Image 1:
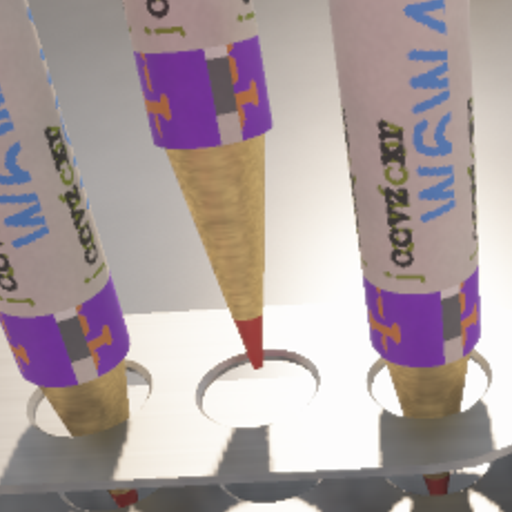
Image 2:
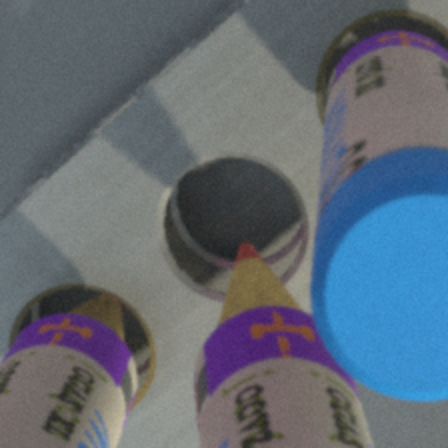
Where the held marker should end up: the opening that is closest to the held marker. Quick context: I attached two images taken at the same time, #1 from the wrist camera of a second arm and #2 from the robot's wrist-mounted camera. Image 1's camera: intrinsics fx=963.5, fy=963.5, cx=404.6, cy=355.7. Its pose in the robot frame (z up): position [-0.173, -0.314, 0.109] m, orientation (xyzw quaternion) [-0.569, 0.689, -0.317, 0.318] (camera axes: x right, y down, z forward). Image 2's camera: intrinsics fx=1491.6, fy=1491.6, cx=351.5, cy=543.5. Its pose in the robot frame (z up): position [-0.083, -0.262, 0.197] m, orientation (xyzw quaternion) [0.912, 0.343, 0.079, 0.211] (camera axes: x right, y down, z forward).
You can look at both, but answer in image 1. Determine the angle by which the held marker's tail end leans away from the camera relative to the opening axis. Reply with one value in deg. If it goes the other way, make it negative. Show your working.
Leading end at [258, 367]
30 mm back along its center line: [218, 157]
If it were straight, that would be at [216, 171]
The difference has a component of 17.9 px farther from the camera
At about 3.37 px/mm, that's 17.9 / 3.37 = 5.3 mm
Its tail end leans asin(5.3 / 30) = 10° that way, so its leading end points closer to the camera
So: 10
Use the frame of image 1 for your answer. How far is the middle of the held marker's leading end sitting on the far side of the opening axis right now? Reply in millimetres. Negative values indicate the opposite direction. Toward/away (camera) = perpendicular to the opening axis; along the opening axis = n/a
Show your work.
Image 1: leading end at [258, 367], opening at [257, 386]
Image 2: leading end at [246, 248], opening at [232, 229]
Let g be the gap along the axis, d the offset away from image 1's camera, and s the offset to the right in image 1
s ≈ 0.6 mm
In image 1 it looks 2.6 mm out along the axis: 0.8 g + 0.6 d = 2.6
In image 2 it looks 2.1 mm across the axis (right is positive): 0.95 d - 0.31 s = 2.1
Solving: g = 1.4 mm, d = 2.4 mm
So: 2.4
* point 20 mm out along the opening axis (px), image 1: [231, 263]
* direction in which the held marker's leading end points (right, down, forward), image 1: [0.10, 0.89, 0.44]
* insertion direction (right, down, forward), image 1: [0.08, 0.80, 0.60]
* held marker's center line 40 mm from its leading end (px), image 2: [278, 411]
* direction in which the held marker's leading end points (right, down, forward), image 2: [-0.13, -0.54, 0.83]
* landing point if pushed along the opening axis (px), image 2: [247, 245]
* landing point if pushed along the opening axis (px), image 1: [259, 375]
